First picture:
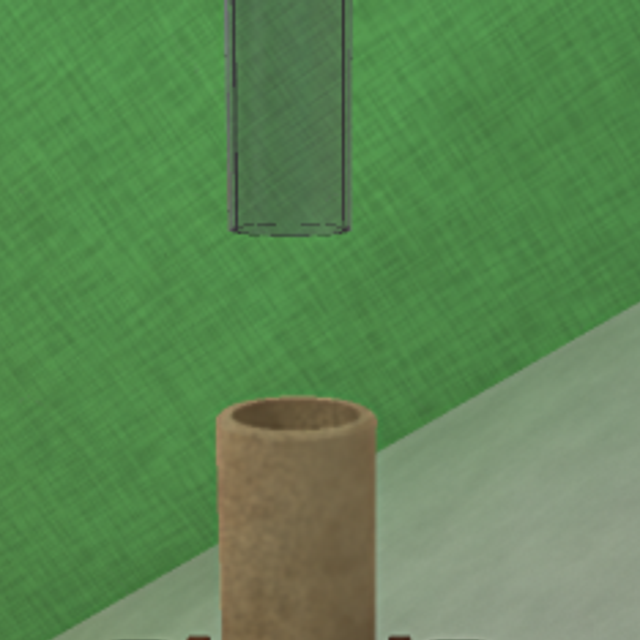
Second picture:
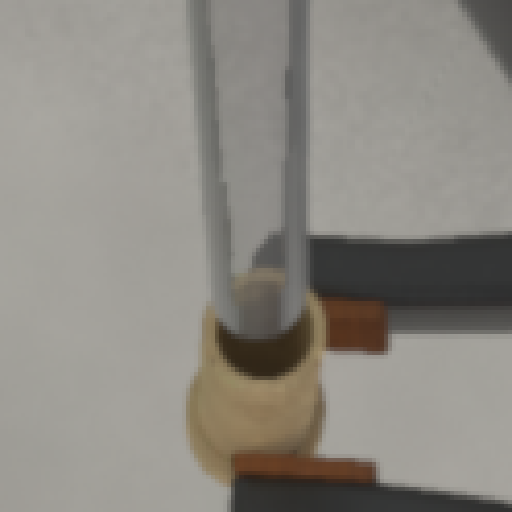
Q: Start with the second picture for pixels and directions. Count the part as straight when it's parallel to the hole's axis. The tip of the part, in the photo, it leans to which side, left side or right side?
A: right

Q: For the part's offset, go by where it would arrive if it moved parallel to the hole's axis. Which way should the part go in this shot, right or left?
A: It should go right.

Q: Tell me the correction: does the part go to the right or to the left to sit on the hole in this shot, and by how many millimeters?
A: To the right, 1.0 millimeters
